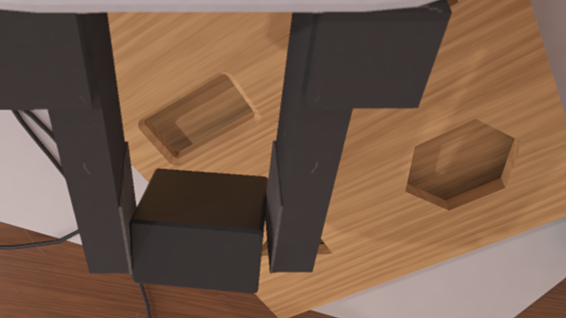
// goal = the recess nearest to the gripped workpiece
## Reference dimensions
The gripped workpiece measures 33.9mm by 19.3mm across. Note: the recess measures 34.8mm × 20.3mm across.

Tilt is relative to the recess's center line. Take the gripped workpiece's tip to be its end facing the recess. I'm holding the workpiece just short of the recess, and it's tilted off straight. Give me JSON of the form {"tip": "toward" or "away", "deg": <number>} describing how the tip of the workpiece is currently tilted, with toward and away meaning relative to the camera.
{"tip": "away", "deg": 16}
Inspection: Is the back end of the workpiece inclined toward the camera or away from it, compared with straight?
The back end is inclined 16° toward the camera.
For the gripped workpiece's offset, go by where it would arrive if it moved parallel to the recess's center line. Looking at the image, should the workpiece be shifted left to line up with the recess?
Yes
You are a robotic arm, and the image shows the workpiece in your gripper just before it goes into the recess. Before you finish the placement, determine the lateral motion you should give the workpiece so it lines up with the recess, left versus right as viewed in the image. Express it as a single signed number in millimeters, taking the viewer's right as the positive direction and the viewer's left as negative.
-5 mm
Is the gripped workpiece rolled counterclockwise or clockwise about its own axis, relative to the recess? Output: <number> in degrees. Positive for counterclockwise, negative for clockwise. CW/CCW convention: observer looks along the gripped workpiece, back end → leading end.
-35
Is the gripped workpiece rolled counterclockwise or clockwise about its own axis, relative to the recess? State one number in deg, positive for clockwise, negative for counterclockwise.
35
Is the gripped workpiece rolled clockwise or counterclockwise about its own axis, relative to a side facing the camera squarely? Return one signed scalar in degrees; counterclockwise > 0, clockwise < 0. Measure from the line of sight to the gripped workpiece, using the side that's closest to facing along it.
12
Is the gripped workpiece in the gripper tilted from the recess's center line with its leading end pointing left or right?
Right
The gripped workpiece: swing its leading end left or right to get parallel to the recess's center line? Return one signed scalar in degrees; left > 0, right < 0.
6
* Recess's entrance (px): [198, 122]
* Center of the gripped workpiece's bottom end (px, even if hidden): [210, 200]
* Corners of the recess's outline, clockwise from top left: [141, 124], [225, 75], [257, 119], [175, 163]
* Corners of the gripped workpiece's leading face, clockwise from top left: [157, 169], [266, 177], [261, 230], [158, 222]
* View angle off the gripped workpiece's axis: 27 deg
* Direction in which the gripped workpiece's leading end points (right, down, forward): [0.13, -0.53, 0.84]
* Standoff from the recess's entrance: 41 mm
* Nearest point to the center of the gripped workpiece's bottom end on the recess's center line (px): [193, 201]
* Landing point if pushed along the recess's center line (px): [213, 121]
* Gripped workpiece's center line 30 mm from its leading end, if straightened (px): [207, 275]
